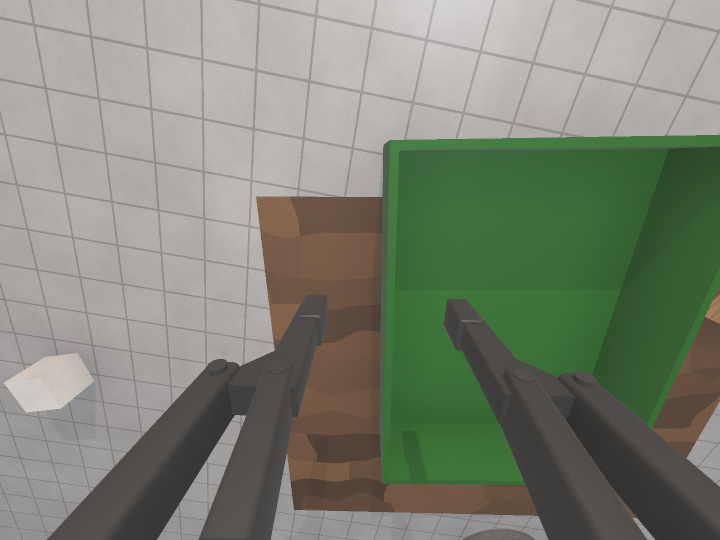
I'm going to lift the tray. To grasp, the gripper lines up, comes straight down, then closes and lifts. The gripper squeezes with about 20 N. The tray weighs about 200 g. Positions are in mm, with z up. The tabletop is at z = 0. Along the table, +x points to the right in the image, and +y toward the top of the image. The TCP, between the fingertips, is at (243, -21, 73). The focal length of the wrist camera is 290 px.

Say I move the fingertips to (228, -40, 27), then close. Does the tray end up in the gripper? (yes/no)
yes

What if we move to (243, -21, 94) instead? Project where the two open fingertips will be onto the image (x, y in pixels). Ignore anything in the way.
(320, 338) and (460, 342)

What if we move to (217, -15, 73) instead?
(262, 294) and (381, 298)

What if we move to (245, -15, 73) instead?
(333, 295) and (453, 299)

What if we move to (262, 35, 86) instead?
(381, 160) and (543, 164)

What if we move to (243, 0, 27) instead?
(336, 230) and (426, 232)

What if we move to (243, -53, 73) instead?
(330, 373) and (437, 377)

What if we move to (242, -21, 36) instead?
(334, 273) and (424, 276)

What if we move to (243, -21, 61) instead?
(331, 294) and (437, 297)
